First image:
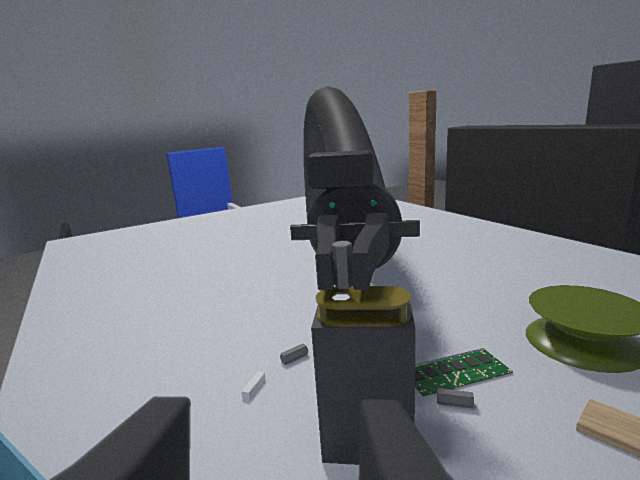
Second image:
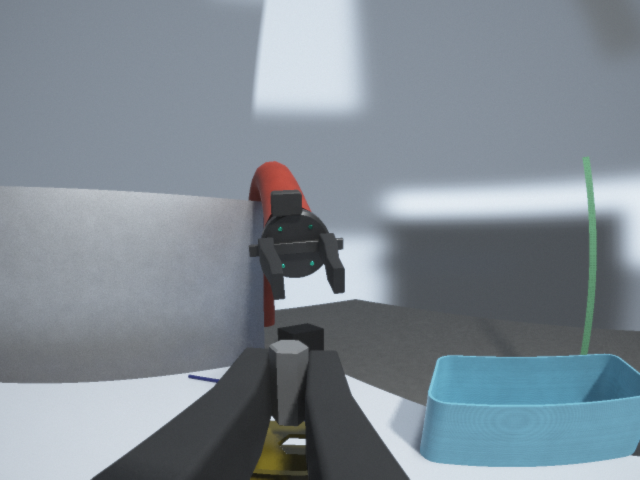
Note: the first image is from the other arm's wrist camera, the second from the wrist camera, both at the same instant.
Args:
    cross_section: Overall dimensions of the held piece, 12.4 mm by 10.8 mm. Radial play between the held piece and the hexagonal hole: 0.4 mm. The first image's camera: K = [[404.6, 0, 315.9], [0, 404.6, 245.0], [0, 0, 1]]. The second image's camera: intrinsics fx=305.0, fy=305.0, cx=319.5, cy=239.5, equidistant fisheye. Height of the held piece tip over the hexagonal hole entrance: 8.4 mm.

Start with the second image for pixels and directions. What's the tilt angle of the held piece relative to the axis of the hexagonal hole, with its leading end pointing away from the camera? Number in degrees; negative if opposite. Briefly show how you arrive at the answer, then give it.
Leading end at (289,418)
20 mm back along its center line: (288,367)
If it were straight, that would be at (288,366)
The difference has a component of 1.0 px closer to the camera
At about 1.16 px/mm, that's 1.0 / 1.16 = 0.9 mm
Its rear end leans asin(0.9 / 20) = 3° that way, so its leading end points farther from the camera
Answer: 3

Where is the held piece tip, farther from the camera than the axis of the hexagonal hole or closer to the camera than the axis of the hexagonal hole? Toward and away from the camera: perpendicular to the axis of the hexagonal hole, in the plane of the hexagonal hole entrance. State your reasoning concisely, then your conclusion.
The second image: leading end at (289,418), hexagonal hole at (298,443)
The first image: leading end at (344,286), hexagonal hole at (341,295)
Let g be the gap along the axis, d the offset away from the second image's camera, and s the offset to the right in the second image
s ≈ -2.4 mm
In the second image it looks 9.1 mm out along the axis: 0.8 g + 0.6 d + 0.01 s = 9.1
In the first image it looks 5.8 mm out along the axis: 0.9 g - 0.43 d + 0.01 s = 5.8
Solving: g = 8.4 mm, d = 4.0 mm
Answer: farther
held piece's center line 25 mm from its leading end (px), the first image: (342,247)
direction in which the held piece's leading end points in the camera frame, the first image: [0.07, 0.96, 0.27]
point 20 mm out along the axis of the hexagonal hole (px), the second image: (296,394)
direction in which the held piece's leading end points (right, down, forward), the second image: [-0.02, 1.00, 0.02]
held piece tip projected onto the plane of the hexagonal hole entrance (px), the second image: (290,437)
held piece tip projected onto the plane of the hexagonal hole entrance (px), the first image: (344,298)
